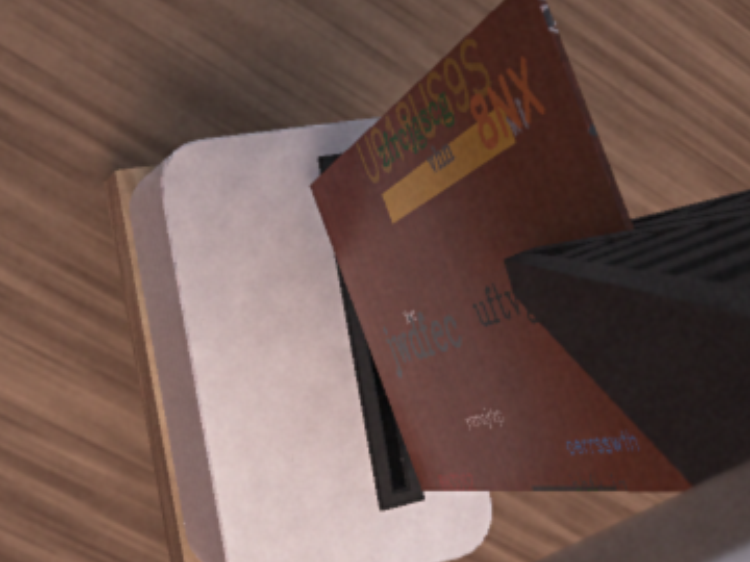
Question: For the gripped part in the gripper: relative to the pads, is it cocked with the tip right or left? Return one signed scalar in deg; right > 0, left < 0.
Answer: -1
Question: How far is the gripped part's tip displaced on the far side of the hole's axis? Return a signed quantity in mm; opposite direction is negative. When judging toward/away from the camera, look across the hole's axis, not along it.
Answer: -2.5
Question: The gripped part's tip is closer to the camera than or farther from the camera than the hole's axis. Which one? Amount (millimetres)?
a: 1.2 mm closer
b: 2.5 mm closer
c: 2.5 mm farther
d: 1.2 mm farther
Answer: b
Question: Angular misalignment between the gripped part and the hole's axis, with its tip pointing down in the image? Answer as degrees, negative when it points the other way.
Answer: +7
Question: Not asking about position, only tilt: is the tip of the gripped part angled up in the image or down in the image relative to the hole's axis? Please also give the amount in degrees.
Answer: Down, 7°
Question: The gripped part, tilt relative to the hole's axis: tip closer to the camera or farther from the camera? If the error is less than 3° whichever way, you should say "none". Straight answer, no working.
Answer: none
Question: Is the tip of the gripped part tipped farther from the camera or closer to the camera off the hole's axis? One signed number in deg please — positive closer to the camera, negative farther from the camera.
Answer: -1
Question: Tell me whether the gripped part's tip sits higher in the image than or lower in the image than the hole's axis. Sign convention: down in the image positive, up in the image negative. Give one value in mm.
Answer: +1.1
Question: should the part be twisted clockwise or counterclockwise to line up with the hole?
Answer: clockwise
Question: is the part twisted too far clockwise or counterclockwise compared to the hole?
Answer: counterclockwise
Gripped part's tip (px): (367,336)
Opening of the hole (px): (373,329)
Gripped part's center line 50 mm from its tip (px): (486,288)
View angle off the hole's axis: 19°
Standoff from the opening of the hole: 4.3 mm
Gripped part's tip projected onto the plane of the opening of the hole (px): (359,336)
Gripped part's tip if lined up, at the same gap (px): (381,329)
